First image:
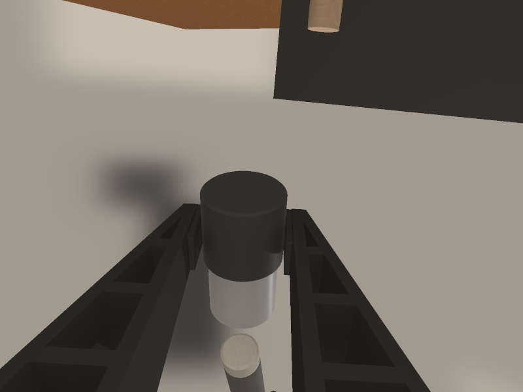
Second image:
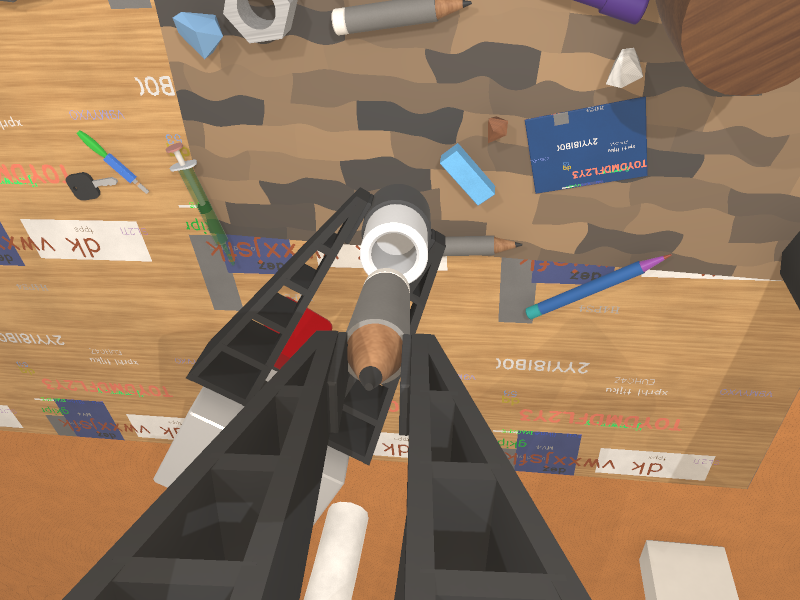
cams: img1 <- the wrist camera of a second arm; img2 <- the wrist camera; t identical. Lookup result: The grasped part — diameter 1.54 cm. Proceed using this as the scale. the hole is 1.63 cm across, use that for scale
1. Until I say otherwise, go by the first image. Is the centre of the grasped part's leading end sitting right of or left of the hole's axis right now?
Left

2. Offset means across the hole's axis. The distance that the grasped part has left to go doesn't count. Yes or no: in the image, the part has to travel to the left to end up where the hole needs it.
No

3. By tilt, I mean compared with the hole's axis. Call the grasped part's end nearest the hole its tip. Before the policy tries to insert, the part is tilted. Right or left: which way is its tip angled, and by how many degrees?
Left, 6 degrees

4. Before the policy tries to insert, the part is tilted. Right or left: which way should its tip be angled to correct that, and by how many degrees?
Right, 6 degrees

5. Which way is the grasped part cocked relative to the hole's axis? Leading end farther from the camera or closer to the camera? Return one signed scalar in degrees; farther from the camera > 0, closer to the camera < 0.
-10

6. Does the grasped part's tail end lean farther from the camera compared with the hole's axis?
Yes

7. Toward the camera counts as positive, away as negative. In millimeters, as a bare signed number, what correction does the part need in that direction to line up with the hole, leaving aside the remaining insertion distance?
-4.3

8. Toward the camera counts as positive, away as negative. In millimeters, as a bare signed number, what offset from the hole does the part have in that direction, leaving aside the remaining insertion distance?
4.3
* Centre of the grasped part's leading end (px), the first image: (239, 349)
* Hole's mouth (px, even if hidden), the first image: (242, 303)
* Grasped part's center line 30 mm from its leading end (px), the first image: (246, 382)
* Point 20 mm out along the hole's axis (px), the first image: (242, 338)
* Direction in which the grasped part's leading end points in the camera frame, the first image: [-0.07, -0.75, -0.66]
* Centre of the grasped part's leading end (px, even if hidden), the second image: (386, 290)
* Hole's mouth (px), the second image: (393, 255)
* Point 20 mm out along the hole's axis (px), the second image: (391, 277)
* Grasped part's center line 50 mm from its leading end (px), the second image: (378, 333)
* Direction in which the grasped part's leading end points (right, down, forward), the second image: [0.02, -0.23, 0.97]
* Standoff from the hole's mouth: 2.13 cm
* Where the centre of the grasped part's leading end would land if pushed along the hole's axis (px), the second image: (389, 266)
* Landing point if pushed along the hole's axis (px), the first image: (239, 312)
